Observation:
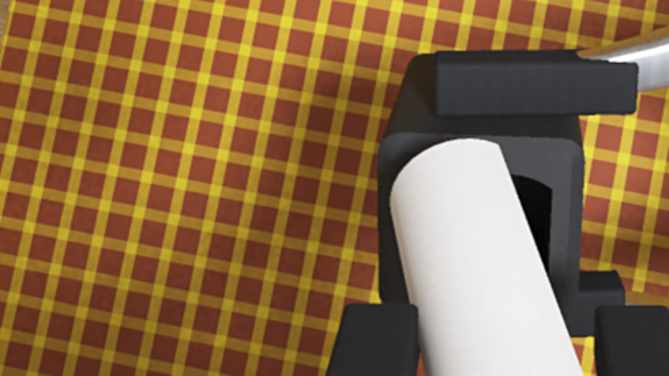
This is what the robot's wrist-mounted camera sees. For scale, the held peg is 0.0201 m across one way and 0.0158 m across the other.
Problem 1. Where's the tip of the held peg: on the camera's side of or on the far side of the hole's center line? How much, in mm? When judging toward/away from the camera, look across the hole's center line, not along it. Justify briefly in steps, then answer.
Tip at (458, 192), hole at (507, 239)
Gap along the axis ≈ 7.3 mm
Pushed straight in, it lands at (460, 172)
Its miss has a component of 63.0 px towards the camera
Scale that way ≈ 5.88 px/mm
Offset = 63.0 / 5.88 = 10.7 mm
So: camera's side, 10.7 mm

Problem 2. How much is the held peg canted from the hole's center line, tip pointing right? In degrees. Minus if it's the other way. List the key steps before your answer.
Tip at (458, 192)
30 mm back along its center line: (504, 350)
If it were straight, that would be at (442, 302)
The difference has a component of 66.1 px right
At about 8.31 px/mm, that's 66.1 / 8.31 = 8.0 mm
Its tail end leans asin(8.0 / 30) = 15° that way, so its tip points left
So: -15

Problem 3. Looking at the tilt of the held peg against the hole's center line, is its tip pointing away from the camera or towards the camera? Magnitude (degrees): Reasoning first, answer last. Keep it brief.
Tip at (458, 192)
30 mm back along its center line: (504, 350)
If it were straight, that would be at (442, 302)
The difference has a component of 52.3 px away from the camera
At about 7.3 px/mm, that's 52.3 / 7.3 = 7.2 mm
Its tail end leans asin(7.2 / 30) = 14° that way, so its tip points towards the camera
So: towards, 14°

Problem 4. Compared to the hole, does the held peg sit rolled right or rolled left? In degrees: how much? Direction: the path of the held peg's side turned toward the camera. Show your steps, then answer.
Across its tip, its midline runs from (407, 198) to (507, 186)
Matched to the hole, that would run from (407, 197) to (507, 187)
So it's rolled about 2° left
So: left, 2°
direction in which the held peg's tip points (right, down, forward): [-0.22, -0.51, 0.83]
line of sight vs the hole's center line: 28°
